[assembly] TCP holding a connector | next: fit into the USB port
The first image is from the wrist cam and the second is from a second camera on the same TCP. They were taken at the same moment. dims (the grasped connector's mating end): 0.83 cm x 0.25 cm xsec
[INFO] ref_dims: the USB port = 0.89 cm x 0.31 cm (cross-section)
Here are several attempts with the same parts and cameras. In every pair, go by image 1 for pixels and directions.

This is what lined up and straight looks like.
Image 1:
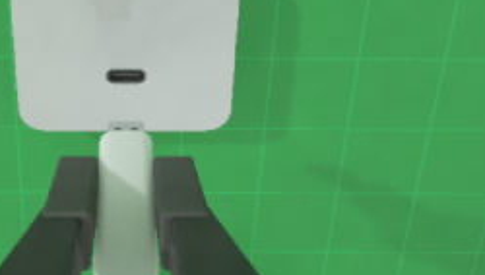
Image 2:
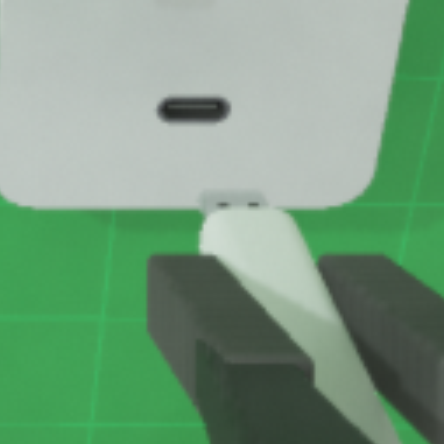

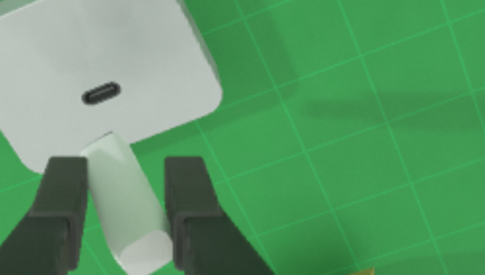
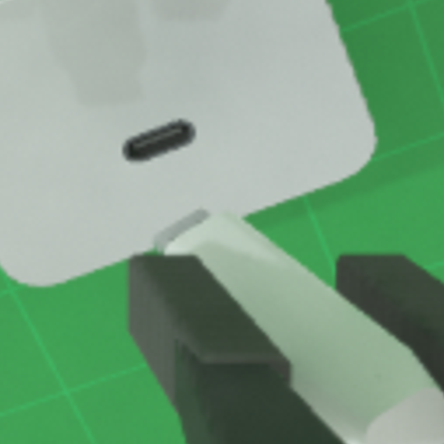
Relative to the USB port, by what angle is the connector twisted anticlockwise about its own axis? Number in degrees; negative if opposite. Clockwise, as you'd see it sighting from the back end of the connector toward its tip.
-1
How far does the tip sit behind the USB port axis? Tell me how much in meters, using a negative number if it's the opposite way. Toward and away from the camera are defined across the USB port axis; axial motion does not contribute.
0.0034
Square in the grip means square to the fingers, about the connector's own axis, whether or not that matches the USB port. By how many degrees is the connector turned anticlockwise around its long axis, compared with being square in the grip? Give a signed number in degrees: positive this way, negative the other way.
27
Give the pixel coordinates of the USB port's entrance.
(101, 93)

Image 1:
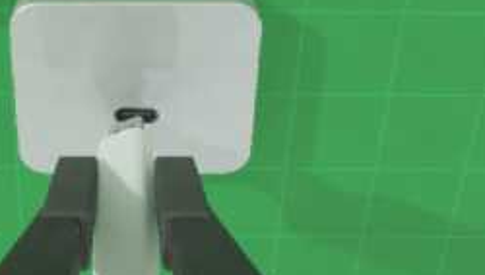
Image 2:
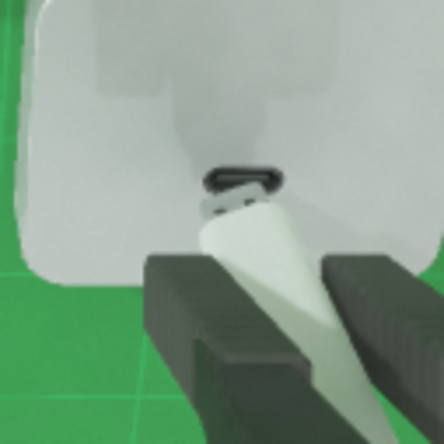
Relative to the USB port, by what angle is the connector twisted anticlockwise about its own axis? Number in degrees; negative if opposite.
24
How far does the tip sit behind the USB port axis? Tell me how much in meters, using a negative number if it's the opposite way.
0.0003
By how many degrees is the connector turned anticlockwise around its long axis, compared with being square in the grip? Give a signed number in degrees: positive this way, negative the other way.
24
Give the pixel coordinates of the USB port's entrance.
(136, 115)

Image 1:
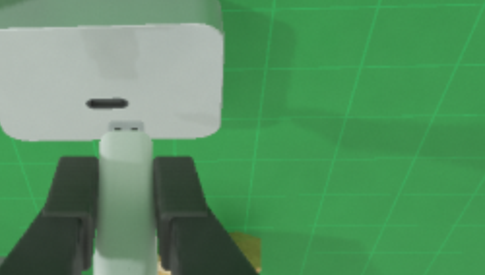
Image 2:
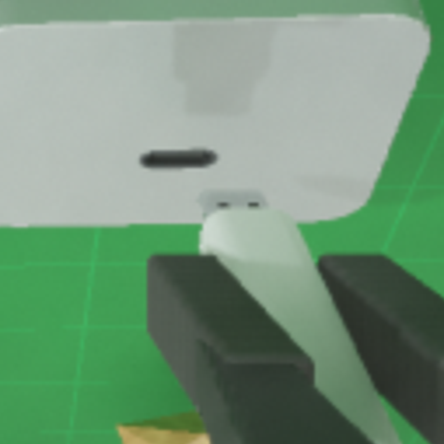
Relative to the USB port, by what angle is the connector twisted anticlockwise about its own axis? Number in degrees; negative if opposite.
-4
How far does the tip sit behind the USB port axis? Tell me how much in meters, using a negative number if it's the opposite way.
-0.0041
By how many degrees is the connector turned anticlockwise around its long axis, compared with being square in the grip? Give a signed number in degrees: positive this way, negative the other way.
0
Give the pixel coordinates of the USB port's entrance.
(107, 103)

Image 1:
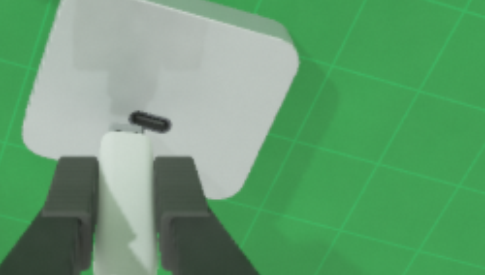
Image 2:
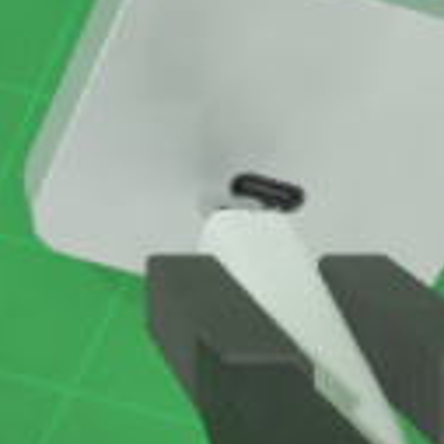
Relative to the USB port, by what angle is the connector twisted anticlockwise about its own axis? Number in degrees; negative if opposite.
11
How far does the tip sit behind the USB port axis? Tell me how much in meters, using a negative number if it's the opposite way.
-0.0004
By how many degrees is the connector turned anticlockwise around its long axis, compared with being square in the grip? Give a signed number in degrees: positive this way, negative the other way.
-7
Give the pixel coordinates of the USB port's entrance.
(150, 122)
